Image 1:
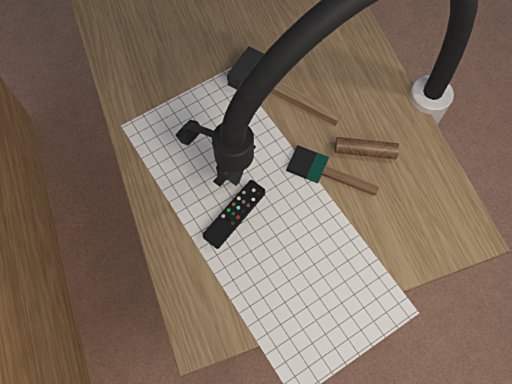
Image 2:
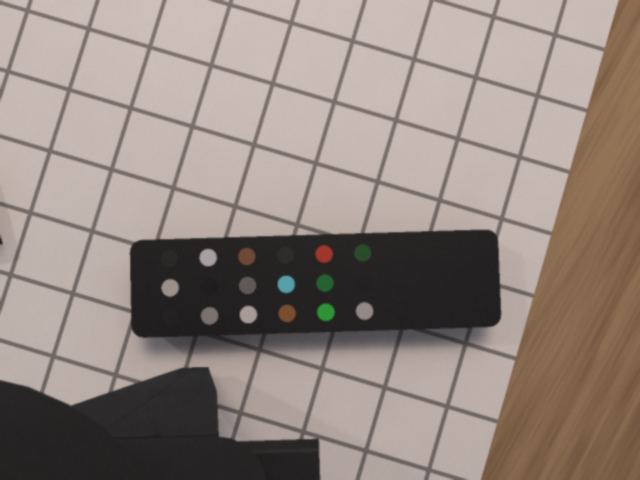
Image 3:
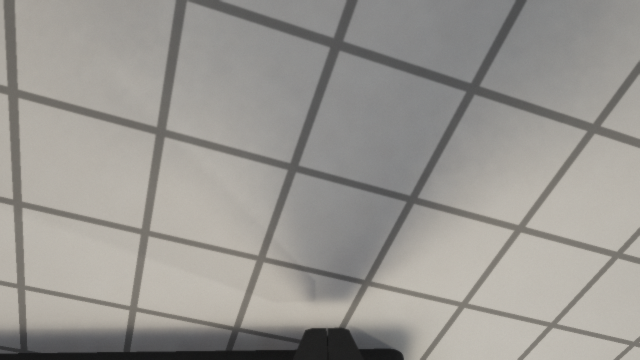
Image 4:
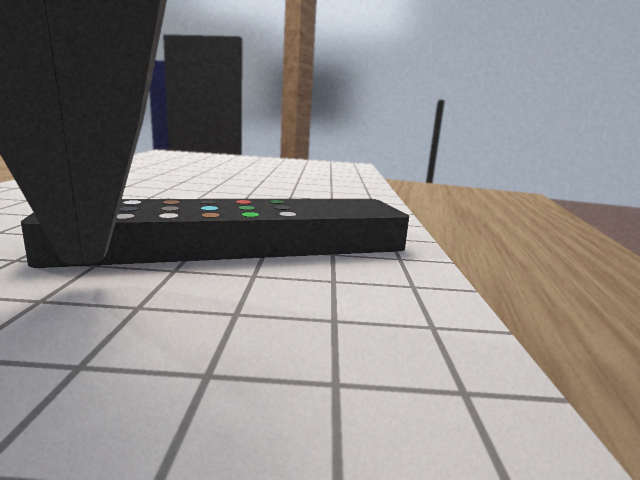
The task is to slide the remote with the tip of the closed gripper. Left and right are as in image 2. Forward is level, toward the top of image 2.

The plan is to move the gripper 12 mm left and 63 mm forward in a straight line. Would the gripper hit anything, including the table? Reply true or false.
true
